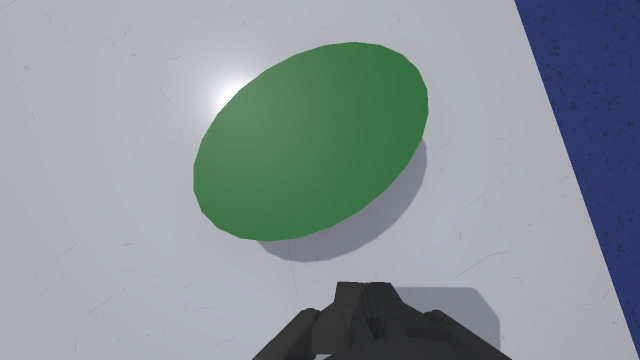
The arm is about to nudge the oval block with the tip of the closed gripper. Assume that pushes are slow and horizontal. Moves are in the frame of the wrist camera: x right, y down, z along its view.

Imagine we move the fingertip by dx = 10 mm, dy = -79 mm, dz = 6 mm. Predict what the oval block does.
It slides, and turns counterclockwise by about 20° (seen from above).

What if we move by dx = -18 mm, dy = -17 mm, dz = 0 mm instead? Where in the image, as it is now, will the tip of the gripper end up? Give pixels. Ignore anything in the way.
[322, 254]

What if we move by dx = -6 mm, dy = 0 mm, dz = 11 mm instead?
[348, 284]
